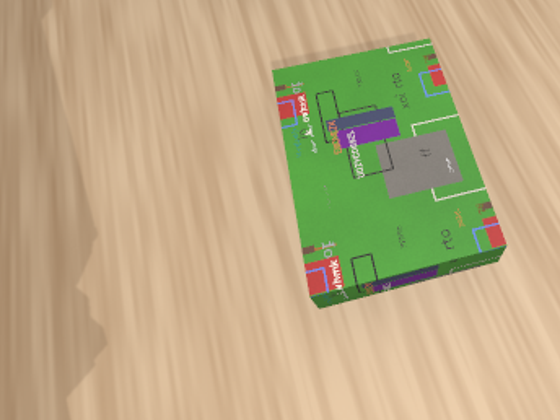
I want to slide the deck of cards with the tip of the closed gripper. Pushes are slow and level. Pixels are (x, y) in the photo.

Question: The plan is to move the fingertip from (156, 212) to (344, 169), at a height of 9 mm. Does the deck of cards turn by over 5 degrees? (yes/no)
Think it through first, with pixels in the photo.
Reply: In the photo, it goes mostly right.
The center of mass is at (379, 161).
The push's line passes through the center of mass.
Pushing right, through the center of mass, slides it with almost no turn.
Answer: no
